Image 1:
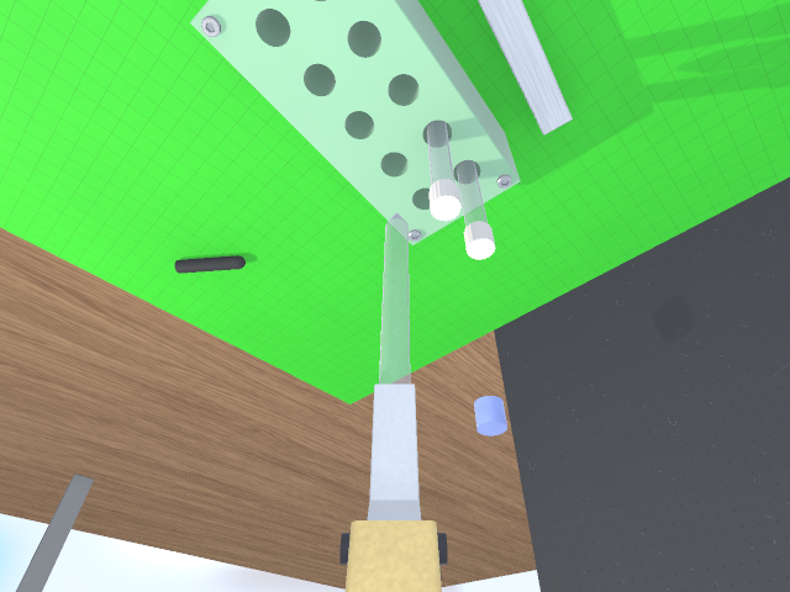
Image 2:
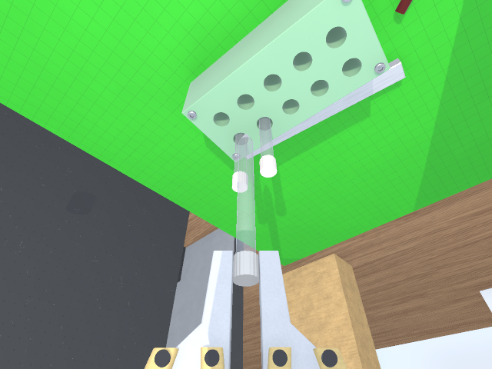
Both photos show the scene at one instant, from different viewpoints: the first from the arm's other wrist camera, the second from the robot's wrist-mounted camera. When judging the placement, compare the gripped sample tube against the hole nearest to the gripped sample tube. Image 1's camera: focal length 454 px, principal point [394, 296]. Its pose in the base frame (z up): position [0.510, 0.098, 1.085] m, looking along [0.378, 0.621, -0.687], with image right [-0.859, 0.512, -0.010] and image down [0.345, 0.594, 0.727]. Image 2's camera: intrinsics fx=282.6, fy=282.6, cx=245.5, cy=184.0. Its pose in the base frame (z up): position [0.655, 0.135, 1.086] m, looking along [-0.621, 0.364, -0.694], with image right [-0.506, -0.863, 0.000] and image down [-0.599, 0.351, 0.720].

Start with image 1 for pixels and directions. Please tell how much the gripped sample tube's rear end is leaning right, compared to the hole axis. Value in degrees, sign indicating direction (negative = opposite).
0
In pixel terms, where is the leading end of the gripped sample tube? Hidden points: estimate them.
[397, 215]
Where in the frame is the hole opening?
[394, 164]
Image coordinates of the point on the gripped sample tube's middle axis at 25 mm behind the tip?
[396, 258]
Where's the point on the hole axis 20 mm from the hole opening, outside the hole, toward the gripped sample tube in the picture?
[393, 190]
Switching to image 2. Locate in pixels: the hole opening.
[245, 102]
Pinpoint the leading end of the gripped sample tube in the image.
[245, 135]
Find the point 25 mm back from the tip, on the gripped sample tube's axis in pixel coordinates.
[245, 161]
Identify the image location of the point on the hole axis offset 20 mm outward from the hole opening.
[245, 117]
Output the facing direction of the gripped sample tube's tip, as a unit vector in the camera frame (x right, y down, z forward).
[0.00, -0.72, 0.70]
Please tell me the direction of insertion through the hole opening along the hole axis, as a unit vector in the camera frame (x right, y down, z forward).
[0.00, -0.72, 0.69]
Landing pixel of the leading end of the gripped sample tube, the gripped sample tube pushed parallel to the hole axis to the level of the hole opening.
[245, 103]
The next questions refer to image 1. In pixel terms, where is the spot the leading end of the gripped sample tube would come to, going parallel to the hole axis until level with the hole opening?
[397, 164]
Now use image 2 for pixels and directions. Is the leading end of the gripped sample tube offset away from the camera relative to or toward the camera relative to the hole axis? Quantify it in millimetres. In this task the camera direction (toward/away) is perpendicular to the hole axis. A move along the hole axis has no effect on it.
away, 1.4 mm
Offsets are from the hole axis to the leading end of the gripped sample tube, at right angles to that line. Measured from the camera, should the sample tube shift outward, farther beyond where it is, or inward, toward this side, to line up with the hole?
Inward
